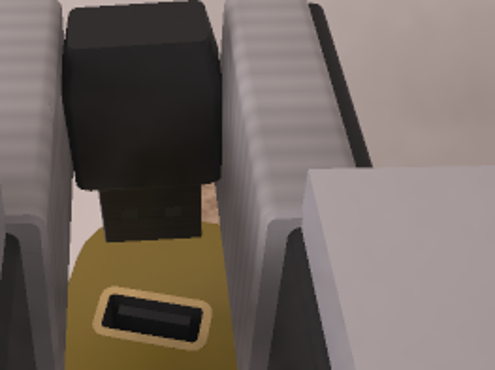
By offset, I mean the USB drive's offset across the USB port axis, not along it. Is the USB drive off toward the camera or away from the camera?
away from the camera
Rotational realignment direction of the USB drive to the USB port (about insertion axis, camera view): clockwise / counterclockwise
clockwise
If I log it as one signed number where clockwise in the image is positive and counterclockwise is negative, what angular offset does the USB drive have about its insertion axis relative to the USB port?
-15°
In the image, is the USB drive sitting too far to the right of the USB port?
Yes
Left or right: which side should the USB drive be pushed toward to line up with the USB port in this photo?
left
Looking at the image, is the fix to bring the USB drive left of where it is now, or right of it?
The fix is to bring it left.
